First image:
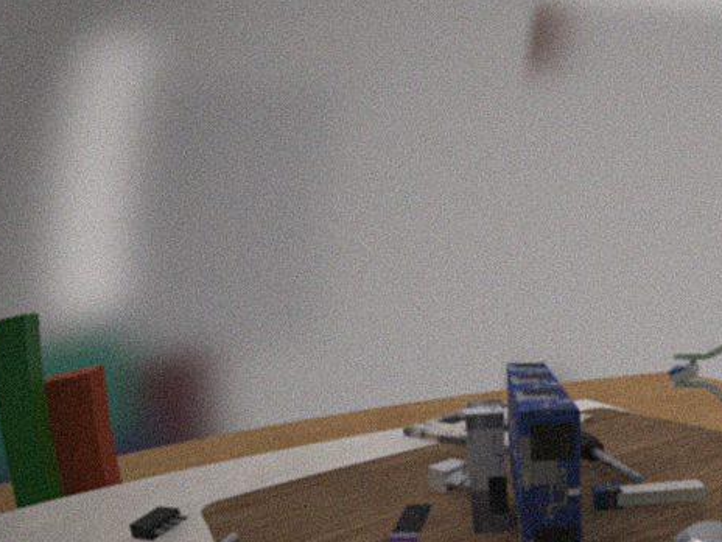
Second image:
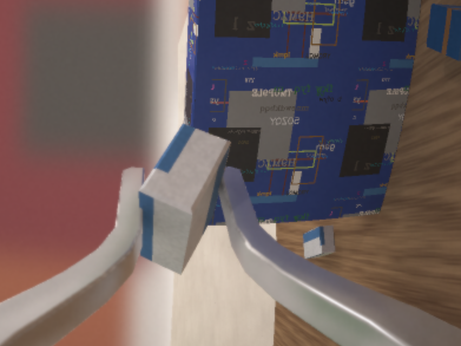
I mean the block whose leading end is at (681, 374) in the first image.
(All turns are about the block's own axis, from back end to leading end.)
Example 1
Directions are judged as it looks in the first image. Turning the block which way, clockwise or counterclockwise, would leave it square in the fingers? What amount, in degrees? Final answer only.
28 degrees clockwise
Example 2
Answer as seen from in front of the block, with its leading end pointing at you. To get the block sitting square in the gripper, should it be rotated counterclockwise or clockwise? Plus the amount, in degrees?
28 degrees clockwise
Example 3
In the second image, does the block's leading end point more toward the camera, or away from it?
Away
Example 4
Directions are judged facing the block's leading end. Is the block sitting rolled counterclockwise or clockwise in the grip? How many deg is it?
28 degrees counterclockwise
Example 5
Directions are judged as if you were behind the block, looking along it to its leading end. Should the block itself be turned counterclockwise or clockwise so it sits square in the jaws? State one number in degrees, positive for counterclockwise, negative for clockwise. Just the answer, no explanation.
28
